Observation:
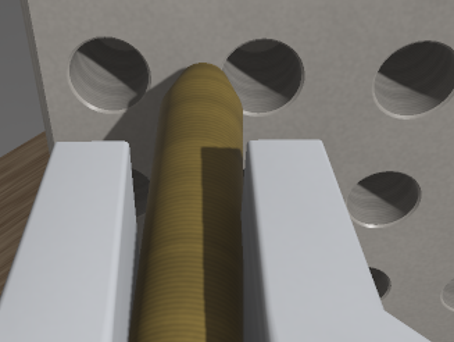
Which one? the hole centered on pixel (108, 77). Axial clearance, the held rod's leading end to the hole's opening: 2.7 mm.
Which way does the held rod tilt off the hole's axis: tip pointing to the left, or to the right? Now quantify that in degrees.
right, 0.2°
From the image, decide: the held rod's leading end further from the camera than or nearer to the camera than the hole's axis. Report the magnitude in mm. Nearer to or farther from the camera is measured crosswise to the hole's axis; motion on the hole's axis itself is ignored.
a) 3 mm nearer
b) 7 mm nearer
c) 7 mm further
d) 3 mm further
a
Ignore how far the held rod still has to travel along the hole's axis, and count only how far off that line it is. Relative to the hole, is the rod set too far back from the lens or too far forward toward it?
Too far forward toward the lens, 3 mm.
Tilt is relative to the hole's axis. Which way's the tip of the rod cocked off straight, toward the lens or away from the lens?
Toward
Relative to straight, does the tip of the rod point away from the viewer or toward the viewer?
toward
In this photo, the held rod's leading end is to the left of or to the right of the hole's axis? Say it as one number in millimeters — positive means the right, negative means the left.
14
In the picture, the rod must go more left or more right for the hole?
More left
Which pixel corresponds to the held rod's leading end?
(203, 85)
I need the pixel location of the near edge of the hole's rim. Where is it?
(111, 39)
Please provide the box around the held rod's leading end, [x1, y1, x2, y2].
[177, 62, 228, 106]
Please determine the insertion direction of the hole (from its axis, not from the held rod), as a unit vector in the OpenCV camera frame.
[0.05, -0.73, 0.68]
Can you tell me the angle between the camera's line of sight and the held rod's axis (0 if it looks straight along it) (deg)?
33.4°
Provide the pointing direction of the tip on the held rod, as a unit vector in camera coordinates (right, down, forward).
[0.06, -0.76, 0.64]
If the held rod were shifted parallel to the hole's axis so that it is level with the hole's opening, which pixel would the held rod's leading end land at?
(203, 75)
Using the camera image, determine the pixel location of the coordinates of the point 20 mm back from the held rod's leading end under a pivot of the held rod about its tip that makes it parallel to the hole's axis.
(198, 173)
